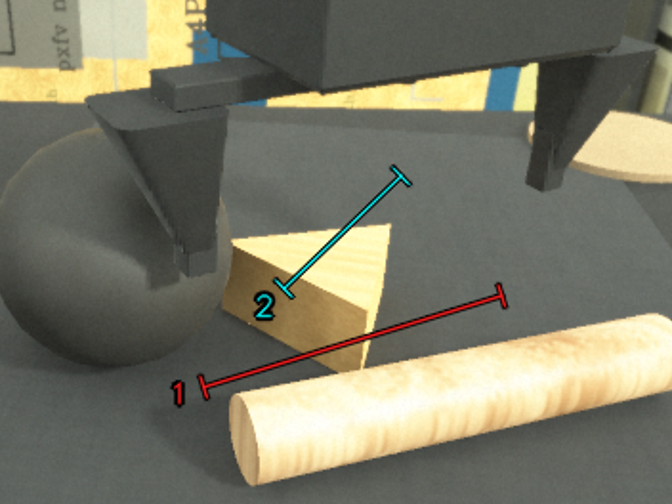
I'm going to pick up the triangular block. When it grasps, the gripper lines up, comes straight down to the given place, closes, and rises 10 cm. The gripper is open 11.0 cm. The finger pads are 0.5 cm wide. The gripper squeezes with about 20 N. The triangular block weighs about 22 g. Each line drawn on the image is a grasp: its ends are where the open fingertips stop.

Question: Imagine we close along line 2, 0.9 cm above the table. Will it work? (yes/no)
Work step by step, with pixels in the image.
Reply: Open fingertips: (283, 288) and (401, 176)
Way in: a finger hits the triangular block at (293, 249).
Answer: no
